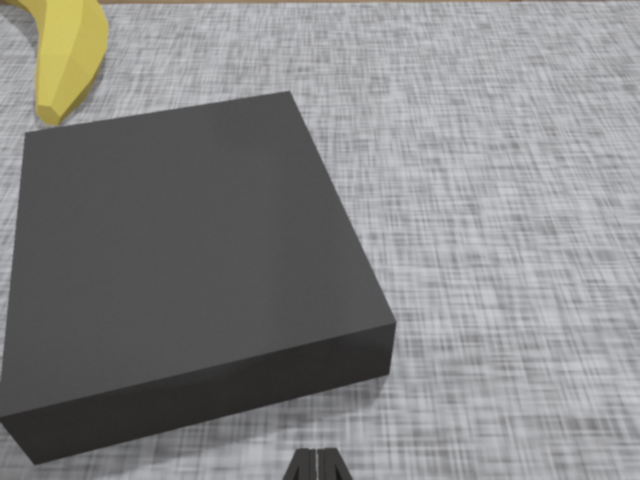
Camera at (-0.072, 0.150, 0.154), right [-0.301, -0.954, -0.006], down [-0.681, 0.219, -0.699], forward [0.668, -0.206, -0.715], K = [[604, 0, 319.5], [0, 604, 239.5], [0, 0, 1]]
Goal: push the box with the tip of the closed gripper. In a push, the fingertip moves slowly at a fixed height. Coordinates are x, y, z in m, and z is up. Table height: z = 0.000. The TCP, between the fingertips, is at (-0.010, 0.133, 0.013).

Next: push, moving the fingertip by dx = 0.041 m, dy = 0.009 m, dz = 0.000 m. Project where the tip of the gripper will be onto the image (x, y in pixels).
(244, 333)

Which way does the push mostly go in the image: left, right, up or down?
up

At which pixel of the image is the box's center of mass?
(187, 240)

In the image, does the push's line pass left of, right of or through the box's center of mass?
Through it

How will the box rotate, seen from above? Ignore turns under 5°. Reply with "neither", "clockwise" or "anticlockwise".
neither
